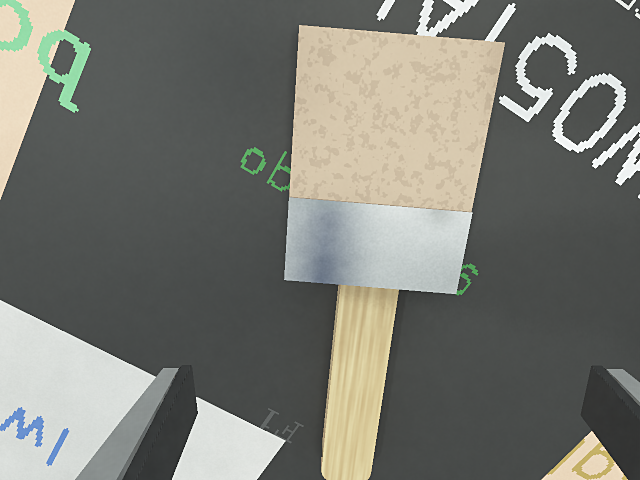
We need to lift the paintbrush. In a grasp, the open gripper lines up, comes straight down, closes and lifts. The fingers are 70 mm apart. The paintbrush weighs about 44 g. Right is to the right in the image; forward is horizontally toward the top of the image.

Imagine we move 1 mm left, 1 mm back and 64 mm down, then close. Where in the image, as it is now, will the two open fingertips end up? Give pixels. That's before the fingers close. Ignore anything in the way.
(248, 260) and (472, 259)

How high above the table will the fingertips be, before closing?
7 mm

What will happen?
It's held firmly, and lifts cleanly.
